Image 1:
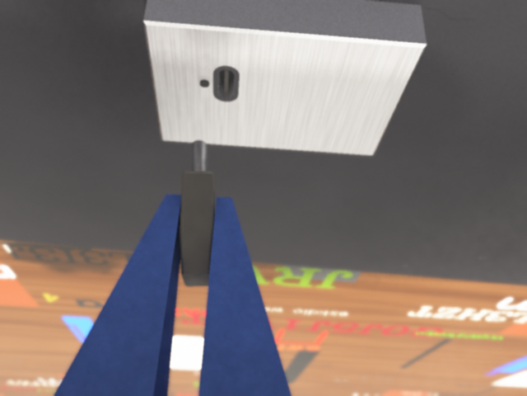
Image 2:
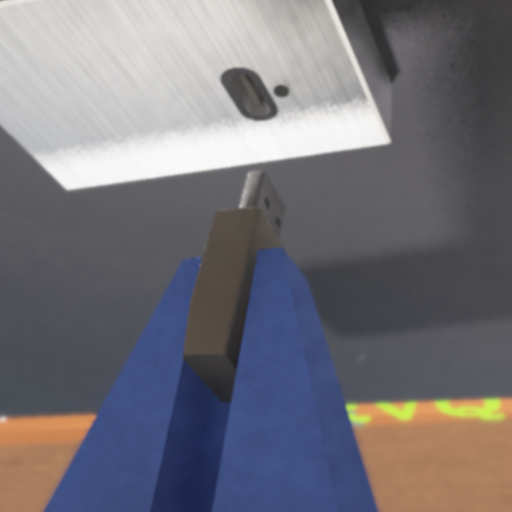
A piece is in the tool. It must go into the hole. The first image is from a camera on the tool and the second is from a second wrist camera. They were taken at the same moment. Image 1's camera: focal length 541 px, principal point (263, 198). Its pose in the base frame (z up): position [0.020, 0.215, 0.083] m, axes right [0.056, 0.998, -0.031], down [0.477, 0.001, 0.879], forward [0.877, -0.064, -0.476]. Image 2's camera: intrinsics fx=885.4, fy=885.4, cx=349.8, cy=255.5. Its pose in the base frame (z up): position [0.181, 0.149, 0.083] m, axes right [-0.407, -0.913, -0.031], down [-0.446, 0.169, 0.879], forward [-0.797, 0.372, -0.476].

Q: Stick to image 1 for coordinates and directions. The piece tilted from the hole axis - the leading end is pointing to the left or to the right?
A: Left

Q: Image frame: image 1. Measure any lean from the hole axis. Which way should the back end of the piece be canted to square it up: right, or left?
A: It should be canted left.

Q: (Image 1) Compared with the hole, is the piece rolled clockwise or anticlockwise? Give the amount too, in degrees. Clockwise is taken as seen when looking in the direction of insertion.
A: Anticlockwise, 1°

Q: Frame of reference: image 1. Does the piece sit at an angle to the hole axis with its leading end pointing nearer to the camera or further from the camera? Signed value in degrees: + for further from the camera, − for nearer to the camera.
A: -8

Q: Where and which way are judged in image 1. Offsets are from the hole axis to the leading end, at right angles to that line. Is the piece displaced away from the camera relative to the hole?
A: Yes

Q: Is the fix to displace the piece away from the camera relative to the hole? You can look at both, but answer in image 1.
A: No
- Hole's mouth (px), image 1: (226, 84)
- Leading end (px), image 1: (199, 149)
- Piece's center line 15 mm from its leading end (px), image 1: (198, 224)
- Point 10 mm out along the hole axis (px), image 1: (222, 124)
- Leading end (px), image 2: (268, 191)
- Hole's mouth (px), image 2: (249, 95)
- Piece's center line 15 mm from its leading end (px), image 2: (242, 297)
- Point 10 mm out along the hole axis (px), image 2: (243, 159)
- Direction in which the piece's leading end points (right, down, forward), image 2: [0.13, -0.81, 0.57]
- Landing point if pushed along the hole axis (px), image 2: (277, 88)
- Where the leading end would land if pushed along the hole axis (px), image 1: (206, 84)
